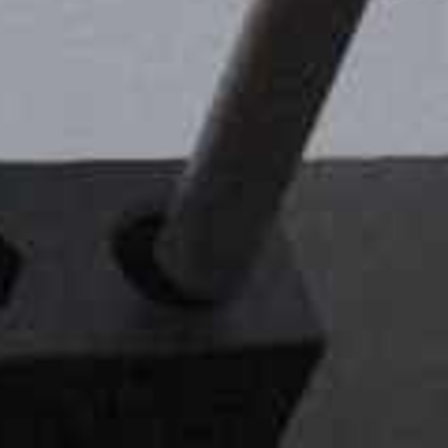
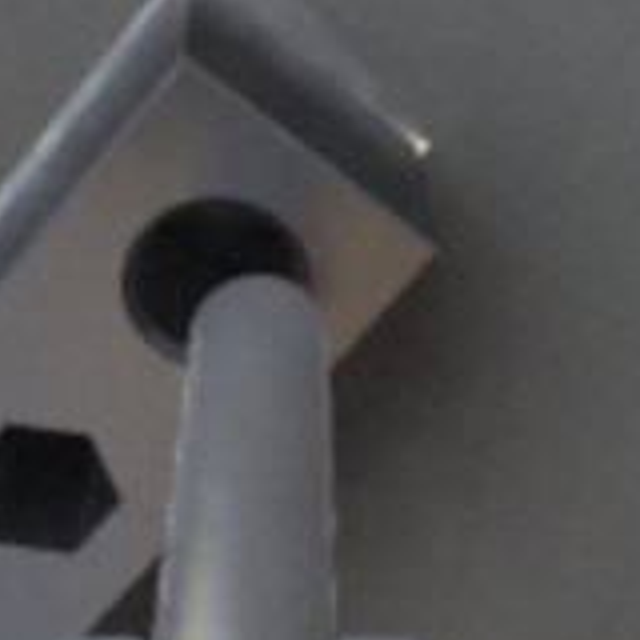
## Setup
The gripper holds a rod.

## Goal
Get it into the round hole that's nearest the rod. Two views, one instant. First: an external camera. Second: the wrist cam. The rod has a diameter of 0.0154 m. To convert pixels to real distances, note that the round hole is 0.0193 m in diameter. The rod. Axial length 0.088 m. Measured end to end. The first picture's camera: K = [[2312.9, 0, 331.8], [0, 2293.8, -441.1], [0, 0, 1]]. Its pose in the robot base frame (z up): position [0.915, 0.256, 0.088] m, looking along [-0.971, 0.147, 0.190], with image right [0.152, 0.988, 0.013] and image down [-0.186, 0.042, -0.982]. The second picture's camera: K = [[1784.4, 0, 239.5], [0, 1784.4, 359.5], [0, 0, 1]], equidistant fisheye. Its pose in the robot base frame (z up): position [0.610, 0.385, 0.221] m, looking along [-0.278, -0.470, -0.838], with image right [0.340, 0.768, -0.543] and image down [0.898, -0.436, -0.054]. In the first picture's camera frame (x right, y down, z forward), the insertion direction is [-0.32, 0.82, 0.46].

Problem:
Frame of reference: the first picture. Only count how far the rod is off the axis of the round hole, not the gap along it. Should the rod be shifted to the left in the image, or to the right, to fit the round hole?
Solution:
It should be shifted to the left.
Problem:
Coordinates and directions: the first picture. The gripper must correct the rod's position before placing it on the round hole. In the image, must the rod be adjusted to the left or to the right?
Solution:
To the left
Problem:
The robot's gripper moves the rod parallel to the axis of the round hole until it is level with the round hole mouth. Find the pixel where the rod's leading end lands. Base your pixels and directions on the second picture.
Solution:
[259, 315]
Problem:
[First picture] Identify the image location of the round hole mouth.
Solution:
[179, 253]
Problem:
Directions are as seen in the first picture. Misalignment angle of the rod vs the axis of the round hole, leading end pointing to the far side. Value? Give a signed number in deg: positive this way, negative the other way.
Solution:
-1
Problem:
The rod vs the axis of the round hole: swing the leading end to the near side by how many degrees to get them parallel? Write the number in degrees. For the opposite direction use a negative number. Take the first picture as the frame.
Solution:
-1
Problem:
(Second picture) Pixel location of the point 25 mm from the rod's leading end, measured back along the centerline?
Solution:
[254, 442]
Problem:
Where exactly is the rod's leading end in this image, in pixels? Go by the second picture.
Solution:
[259, 338]
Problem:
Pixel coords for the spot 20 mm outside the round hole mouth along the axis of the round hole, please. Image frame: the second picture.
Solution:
[213, 364]
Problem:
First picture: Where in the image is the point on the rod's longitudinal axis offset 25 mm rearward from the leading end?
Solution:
[253, 138]
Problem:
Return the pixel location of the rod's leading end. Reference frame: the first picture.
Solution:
[204, 258]
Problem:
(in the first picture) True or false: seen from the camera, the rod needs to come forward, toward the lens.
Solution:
False
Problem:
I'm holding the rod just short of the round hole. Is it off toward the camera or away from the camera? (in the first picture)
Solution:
It's off toward the camera.
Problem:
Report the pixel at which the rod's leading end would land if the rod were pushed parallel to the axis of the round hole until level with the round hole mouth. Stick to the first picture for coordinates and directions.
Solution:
[192, 285]
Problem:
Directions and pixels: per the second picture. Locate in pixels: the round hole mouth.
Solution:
[216, 286]
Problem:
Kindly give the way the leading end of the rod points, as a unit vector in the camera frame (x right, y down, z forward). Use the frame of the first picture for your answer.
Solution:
[-0.31, 0.84, 0.44]
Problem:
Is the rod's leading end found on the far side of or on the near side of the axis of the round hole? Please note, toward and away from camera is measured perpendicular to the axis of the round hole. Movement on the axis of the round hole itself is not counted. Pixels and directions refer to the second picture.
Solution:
far side
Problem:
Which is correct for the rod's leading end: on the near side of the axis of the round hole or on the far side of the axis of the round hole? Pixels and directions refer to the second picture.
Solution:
far side
